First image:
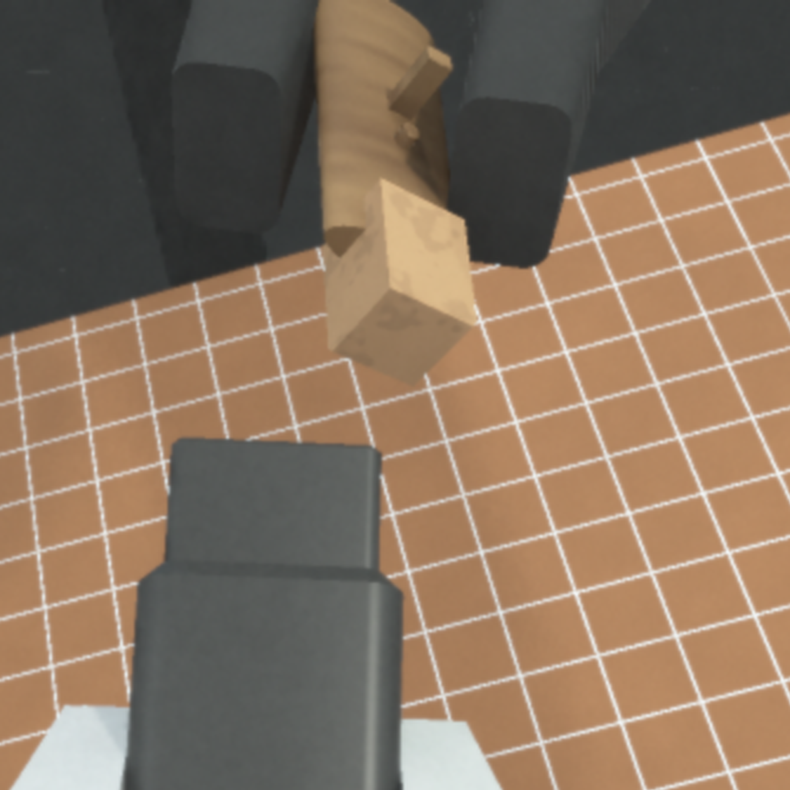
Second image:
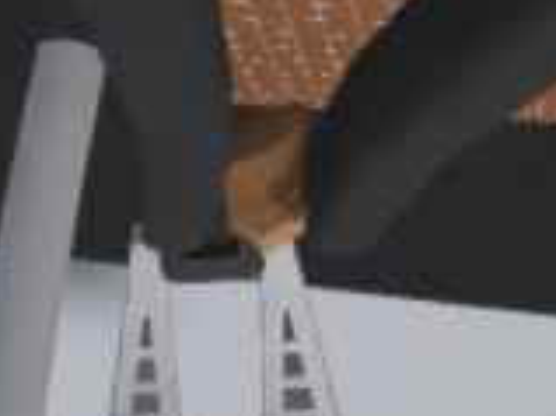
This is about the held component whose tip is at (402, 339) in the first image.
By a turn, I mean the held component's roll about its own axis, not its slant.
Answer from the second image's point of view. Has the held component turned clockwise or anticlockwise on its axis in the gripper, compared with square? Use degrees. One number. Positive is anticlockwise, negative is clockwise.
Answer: +32
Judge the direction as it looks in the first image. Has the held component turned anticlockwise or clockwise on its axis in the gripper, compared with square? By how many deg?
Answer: clockwise, 32°
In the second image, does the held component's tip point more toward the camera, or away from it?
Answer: away
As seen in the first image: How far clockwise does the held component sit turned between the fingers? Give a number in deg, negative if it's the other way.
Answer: +32
